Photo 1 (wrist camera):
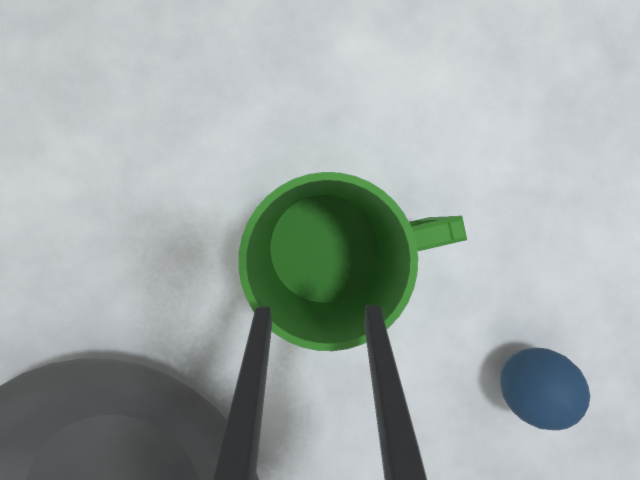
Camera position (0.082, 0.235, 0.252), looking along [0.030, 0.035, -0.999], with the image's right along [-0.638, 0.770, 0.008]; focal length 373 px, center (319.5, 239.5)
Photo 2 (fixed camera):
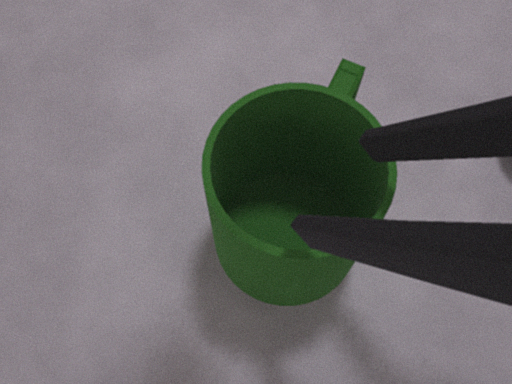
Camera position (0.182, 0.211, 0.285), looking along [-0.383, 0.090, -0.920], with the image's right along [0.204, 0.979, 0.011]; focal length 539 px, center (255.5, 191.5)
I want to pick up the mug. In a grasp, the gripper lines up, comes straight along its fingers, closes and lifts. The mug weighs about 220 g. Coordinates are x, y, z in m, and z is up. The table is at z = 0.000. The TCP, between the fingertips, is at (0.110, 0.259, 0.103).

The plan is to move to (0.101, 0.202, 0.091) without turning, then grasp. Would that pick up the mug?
No.
